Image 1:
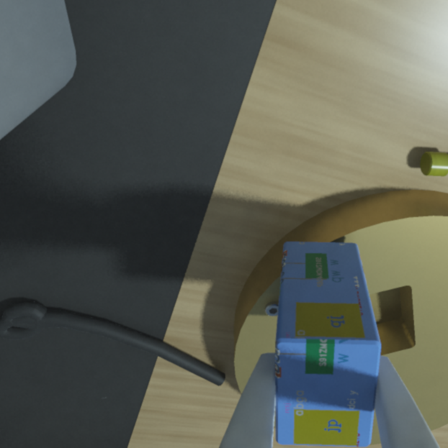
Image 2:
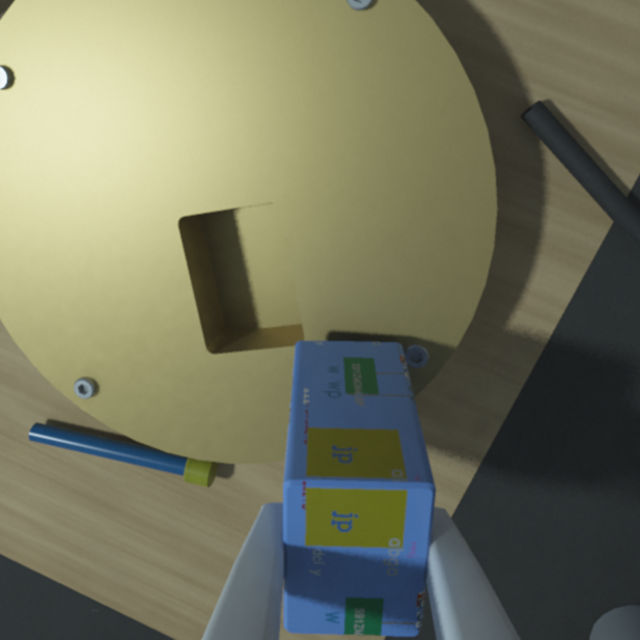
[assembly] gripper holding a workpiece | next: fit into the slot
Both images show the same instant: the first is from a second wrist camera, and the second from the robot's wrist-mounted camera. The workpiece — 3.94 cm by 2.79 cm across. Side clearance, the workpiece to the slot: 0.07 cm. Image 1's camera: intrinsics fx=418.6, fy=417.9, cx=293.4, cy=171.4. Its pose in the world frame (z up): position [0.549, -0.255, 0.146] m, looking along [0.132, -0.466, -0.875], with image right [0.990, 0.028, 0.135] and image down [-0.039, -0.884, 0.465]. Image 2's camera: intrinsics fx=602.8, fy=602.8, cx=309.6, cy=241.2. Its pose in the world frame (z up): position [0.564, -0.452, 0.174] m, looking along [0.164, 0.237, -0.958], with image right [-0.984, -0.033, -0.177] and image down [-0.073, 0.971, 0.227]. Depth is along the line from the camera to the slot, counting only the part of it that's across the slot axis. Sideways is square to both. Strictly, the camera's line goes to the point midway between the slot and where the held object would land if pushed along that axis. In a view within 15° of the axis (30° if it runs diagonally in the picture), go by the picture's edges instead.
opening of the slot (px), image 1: (382, 325)
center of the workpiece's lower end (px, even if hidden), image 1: (319, 285)
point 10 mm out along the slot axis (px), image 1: (389, 343)
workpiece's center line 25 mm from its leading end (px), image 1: (321, 330)
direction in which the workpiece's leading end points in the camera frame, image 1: [0.02, -0.35, 0.94]
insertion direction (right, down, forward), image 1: [-0.14, -0.47, 0.87]
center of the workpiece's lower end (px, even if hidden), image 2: (346, 403)
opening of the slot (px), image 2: (241, 281)
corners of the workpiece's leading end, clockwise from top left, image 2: (298, 341), (399, 343), (391, 460), (297, 458)
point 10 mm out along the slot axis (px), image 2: (230, 292)
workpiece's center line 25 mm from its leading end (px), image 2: (350, 468)
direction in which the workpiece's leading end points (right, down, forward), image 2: [0.02, -0.35, 0.94]
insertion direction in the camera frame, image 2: [0.18, -0.23, 0.96]
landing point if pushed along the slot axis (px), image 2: (348, 395)
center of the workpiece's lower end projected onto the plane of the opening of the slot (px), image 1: (316, 277)
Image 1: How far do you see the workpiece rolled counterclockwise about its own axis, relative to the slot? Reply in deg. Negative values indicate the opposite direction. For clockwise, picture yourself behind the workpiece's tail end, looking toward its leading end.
-12
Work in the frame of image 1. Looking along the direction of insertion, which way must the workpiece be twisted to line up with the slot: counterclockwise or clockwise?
counterclockwise
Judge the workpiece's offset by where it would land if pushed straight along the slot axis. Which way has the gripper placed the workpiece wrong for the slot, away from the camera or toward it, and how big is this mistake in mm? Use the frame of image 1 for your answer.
Toward the camera, 39.2 mm.
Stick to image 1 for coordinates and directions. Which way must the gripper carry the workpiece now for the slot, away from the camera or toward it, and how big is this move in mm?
Away from the camera, 39.2 mm.
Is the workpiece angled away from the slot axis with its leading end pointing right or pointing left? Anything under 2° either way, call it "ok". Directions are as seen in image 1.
right
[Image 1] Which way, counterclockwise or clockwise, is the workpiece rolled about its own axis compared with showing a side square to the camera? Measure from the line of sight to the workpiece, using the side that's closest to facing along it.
clockwise
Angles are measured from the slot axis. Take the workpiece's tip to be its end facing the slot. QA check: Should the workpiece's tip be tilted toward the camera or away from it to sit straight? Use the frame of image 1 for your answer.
The tip should be tilted 10° toward the camera.
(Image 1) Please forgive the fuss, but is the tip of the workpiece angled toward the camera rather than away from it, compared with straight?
No
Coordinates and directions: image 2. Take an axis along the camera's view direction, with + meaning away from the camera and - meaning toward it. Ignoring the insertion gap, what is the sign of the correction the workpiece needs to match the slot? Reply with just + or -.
-
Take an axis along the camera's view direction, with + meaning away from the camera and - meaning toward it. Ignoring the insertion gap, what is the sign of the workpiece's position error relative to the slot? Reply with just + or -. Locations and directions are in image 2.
+
